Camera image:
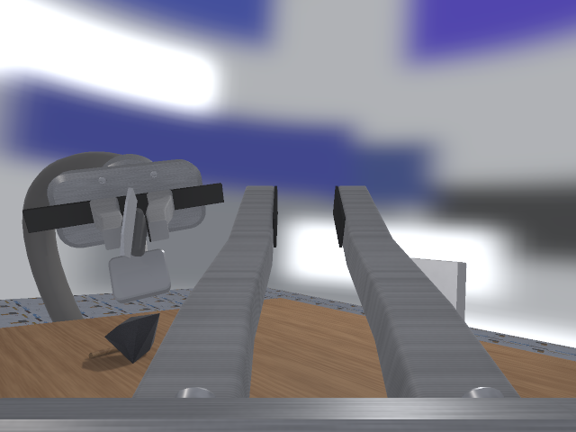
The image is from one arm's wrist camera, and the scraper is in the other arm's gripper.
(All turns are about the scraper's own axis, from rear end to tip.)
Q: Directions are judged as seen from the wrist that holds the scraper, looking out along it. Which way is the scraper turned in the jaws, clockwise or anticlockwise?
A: anticlockwise
